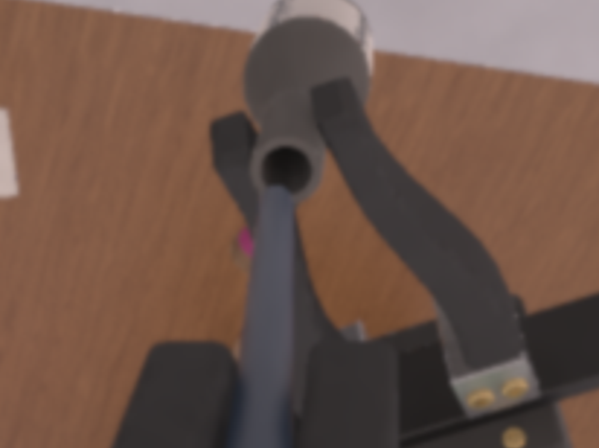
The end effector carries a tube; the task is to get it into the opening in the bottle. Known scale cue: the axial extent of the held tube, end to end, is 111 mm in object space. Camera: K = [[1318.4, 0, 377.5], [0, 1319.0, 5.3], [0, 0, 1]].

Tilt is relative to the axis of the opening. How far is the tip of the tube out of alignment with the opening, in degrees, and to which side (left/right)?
2 degrees, left
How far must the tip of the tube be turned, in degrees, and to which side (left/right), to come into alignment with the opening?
2 degrees, right
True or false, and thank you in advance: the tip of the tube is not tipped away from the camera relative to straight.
False
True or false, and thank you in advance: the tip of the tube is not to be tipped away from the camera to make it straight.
True
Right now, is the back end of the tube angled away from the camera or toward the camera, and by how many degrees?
Toward the camera, 10 degrees
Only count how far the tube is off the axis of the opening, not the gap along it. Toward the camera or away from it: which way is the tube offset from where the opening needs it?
Toward
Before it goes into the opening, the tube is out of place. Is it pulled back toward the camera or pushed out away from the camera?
Pulled back
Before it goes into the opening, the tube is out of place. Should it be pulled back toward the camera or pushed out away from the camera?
Pushed out
